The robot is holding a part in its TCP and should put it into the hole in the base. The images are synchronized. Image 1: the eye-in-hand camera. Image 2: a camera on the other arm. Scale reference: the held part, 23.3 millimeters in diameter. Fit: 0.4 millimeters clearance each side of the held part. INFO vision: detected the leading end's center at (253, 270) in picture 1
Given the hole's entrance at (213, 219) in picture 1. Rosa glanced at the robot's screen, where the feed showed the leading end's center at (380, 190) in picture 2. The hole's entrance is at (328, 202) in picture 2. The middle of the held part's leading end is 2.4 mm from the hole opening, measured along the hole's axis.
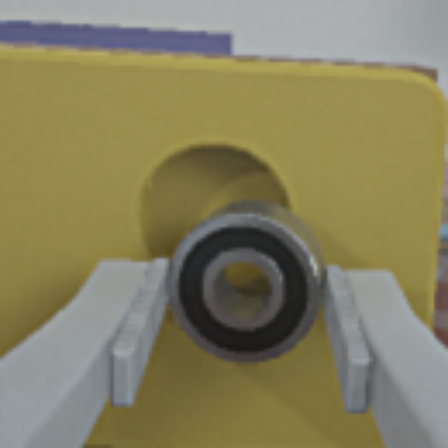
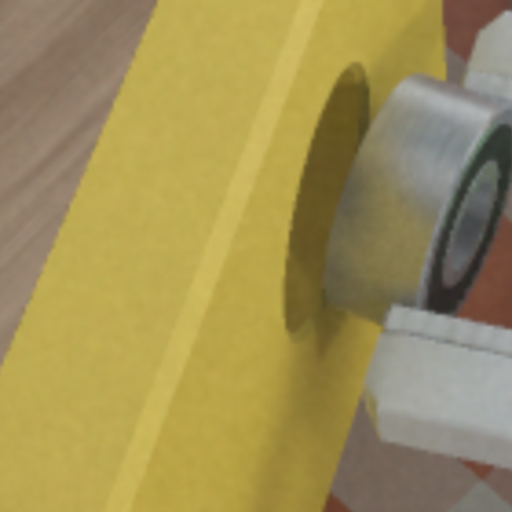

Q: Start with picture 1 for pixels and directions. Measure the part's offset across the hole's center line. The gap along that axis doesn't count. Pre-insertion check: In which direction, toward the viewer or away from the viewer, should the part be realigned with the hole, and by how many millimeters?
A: Toward the viewer, 6.9 mm
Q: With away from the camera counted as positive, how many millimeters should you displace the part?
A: -6.9 mm
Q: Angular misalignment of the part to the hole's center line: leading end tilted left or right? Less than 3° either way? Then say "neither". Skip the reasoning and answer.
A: Right
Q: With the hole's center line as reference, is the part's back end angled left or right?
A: Left
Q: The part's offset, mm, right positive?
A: 7.4 mm
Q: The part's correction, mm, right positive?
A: -7.4 mm
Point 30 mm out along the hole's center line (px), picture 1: (198, 281)
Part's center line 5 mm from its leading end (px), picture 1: (247, 280)
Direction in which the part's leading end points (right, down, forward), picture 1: [0.12, -0.12, 0.99]
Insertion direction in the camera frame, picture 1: [-0.04, -0.13, 0.99]
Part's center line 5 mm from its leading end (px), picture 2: (428, 208)
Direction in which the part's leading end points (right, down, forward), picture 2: [-0.92, -0.32, 0.21]
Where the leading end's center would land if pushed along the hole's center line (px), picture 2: (354, 185)
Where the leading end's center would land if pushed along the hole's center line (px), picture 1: (253, 265)
